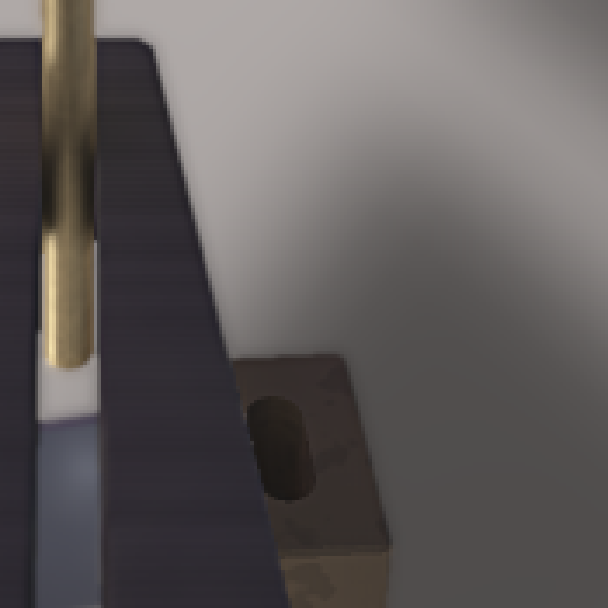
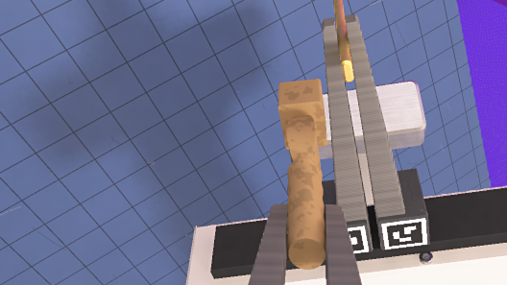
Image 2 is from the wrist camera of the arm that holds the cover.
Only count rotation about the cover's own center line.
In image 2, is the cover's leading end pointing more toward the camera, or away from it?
Away
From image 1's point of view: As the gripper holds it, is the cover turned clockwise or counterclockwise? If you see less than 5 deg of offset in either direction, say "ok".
Clockwise
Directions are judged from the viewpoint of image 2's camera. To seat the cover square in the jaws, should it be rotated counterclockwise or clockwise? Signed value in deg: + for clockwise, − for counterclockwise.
7.1
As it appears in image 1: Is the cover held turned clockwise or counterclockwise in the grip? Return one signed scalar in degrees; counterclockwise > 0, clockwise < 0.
-7.1
